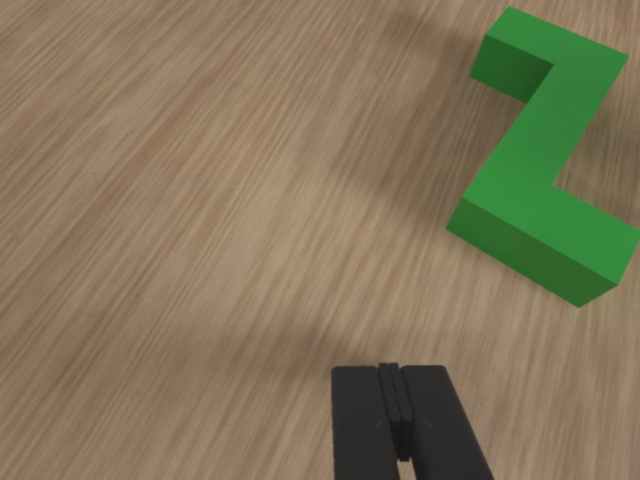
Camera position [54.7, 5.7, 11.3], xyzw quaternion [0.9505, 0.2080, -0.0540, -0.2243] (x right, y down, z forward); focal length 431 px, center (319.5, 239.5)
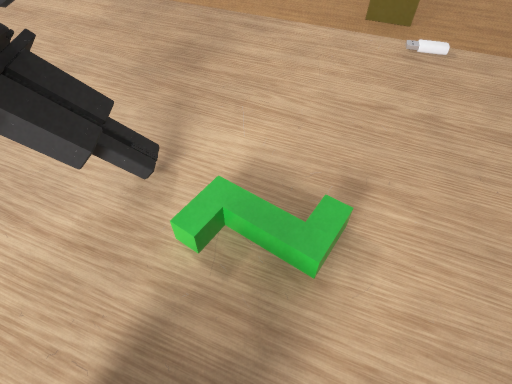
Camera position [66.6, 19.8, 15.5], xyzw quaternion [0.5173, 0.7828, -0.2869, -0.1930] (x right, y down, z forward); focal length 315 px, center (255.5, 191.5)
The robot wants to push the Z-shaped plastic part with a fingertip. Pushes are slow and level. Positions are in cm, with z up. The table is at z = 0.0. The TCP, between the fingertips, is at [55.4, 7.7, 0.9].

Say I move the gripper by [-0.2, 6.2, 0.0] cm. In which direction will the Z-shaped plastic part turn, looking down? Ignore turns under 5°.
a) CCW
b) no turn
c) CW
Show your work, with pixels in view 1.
The push goes from [387, 381] to [457, 177].
In view 1, it goes mostly up.
The center of mass is at [539, 140].
The push's line passes left of the center of mass.
Pushing up, left of the center of mass, turns it clockwise.
Answer: c
